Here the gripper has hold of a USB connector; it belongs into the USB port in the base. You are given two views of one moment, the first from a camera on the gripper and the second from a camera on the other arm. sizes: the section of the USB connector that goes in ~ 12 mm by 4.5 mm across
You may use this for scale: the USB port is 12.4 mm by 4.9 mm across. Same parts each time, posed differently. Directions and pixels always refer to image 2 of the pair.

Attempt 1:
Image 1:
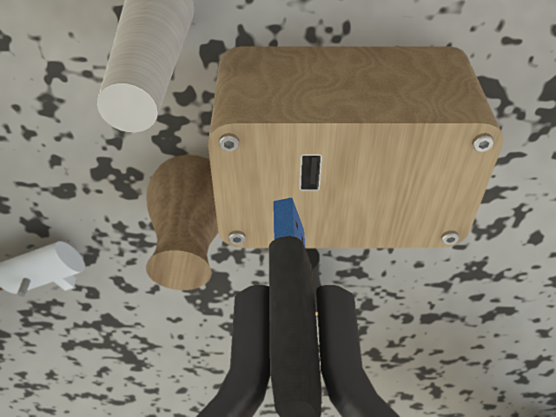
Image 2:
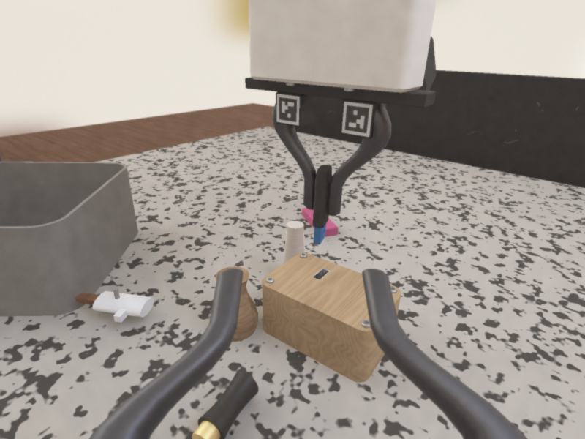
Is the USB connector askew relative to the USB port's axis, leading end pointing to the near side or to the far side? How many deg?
far side, 1°
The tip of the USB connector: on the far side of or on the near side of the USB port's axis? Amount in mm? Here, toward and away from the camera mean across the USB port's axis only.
far side, 7.6 mm
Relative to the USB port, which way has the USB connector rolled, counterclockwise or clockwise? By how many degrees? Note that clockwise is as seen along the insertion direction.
counterclockwise, 15°
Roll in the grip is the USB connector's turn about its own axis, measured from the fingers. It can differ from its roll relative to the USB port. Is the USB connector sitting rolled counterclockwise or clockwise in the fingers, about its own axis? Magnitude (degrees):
counterclockwise, 15°

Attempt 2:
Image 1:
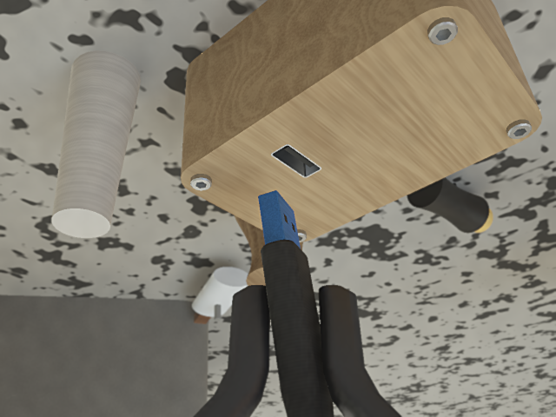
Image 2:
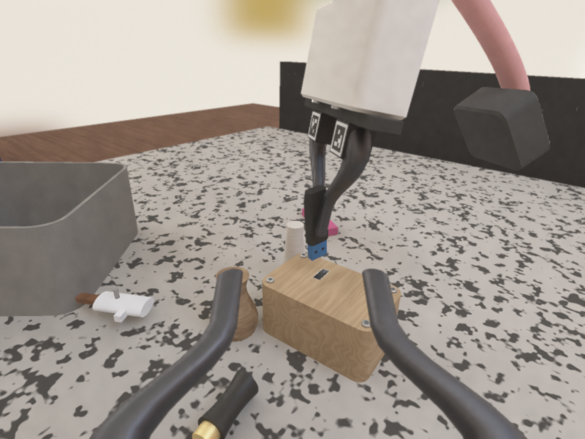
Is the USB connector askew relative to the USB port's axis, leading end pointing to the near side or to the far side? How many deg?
far side, 7°
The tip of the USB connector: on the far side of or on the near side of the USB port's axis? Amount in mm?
far side, 4.5 mm
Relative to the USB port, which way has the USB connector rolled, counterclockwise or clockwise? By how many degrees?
clockwise, 21°
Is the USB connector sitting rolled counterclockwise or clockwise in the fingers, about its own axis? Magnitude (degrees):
counterclockwise, 20°

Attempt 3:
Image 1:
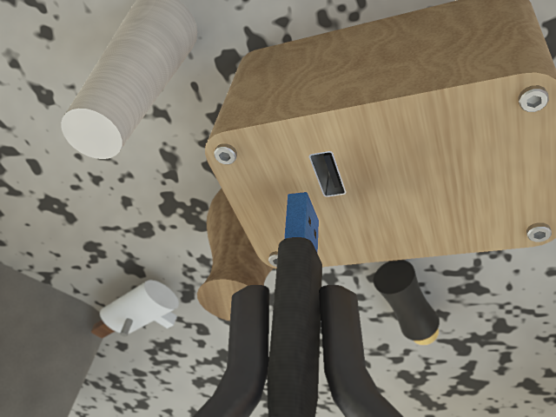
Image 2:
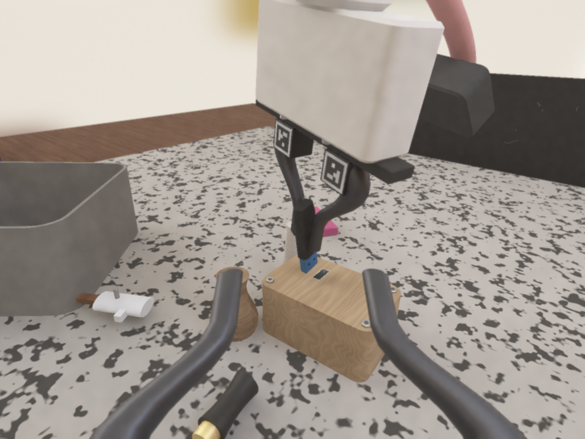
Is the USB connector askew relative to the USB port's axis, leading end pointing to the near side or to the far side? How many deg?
far side, 12°
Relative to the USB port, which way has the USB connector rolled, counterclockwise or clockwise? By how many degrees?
clockwise, 5°
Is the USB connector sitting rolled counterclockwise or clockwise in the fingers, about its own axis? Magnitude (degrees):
counterclockwise, 16°
